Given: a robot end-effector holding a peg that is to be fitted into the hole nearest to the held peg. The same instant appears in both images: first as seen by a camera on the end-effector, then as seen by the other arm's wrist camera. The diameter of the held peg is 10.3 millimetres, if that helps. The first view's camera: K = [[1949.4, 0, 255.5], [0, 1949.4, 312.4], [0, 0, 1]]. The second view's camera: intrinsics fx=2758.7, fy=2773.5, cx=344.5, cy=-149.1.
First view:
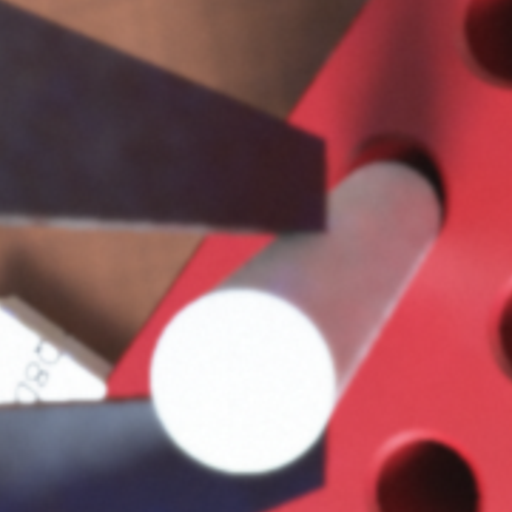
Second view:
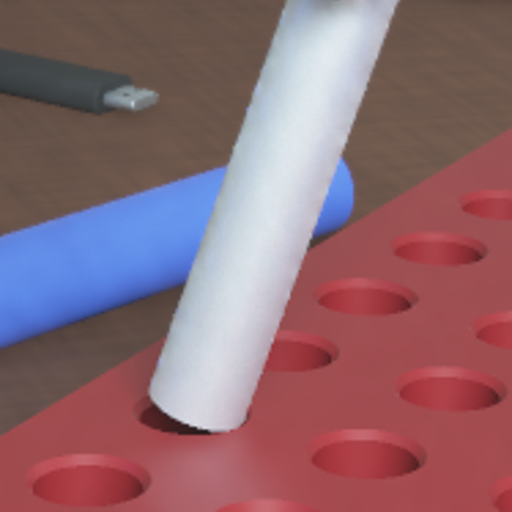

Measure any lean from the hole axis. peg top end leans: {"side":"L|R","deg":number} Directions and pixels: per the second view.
{"side":"R","deg":17}
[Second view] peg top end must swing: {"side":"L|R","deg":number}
{"side":"L","deg":17}
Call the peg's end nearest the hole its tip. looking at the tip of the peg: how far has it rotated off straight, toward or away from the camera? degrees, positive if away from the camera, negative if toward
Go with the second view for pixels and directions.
+5°
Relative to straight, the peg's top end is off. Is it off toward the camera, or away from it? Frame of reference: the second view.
toward
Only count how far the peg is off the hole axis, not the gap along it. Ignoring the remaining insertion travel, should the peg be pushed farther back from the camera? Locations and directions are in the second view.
Yes.
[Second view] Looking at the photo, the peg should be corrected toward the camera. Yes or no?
No
